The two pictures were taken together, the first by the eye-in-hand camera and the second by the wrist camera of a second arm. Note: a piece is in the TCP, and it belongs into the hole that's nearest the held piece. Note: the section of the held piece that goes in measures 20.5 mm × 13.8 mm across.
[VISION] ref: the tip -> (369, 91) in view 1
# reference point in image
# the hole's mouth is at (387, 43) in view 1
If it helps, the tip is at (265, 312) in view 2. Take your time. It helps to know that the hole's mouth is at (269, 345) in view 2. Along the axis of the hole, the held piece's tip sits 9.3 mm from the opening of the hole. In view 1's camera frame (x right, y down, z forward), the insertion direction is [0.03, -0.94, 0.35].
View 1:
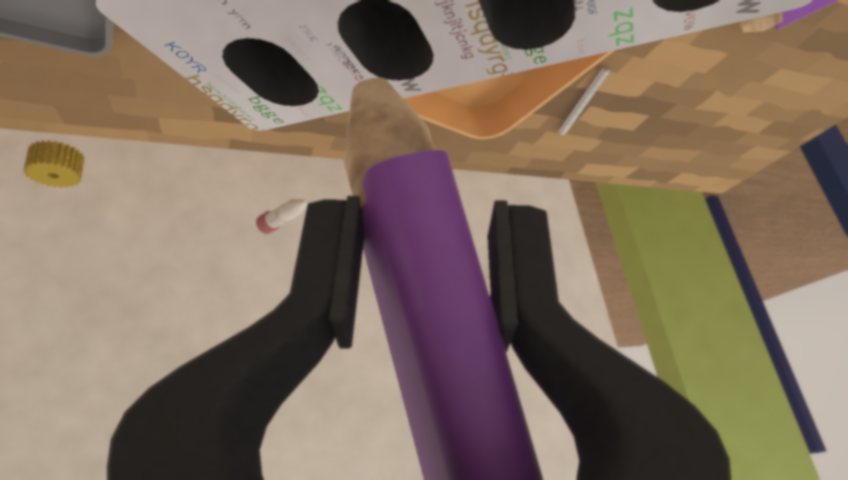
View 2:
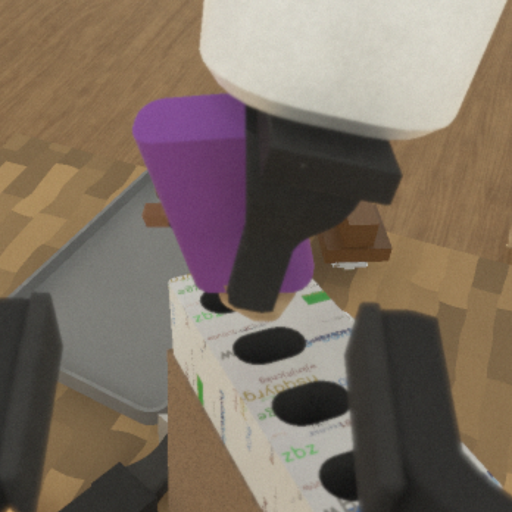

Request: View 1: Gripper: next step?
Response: Tilt the piece's tail end 19° left and 10° to the near side, pivoting on its tip. Turn it 34° counterclockwise, as seen from its tail end. Move the piece 3 mm right and 2 mm to the near side. Then slide it straight in.

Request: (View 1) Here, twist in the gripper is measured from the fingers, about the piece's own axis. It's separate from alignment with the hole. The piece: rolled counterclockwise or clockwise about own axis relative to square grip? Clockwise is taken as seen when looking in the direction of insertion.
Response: Clockwise

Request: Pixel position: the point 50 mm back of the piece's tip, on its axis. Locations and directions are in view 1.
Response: (448, 376)

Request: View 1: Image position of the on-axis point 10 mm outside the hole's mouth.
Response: (384, 90)

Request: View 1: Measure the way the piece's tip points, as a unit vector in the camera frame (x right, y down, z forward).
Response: [-0.27, -0.95, 0.14]

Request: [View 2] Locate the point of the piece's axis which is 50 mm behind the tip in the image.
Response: (224, 177)

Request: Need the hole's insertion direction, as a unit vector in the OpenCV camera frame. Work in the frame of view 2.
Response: [0.04, 0.77, 0.64]

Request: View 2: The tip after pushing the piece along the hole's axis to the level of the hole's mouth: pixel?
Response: (264, 339)

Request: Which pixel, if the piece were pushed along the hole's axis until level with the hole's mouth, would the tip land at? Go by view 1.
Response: (372, 48)

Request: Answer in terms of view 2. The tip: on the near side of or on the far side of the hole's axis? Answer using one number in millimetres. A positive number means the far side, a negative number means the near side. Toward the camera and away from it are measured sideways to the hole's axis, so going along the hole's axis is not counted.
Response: +3

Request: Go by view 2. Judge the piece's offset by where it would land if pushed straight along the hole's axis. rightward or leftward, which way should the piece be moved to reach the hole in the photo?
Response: rightward

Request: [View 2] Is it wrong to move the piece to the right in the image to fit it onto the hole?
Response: No
